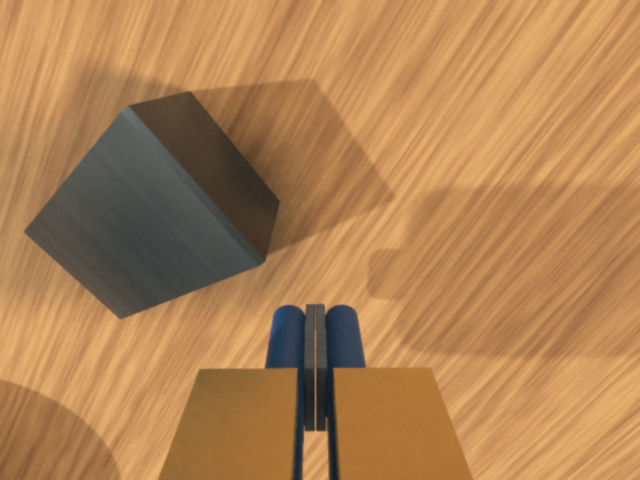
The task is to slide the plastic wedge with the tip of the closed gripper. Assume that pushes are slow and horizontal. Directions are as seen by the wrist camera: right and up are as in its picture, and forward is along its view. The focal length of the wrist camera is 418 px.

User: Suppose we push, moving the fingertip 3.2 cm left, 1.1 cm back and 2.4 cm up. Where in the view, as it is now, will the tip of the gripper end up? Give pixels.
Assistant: (185, 244)

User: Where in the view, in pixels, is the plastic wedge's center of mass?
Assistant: (161, 212)

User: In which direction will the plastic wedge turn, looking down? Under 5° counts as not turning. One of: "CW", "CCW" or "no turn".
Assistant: CCW
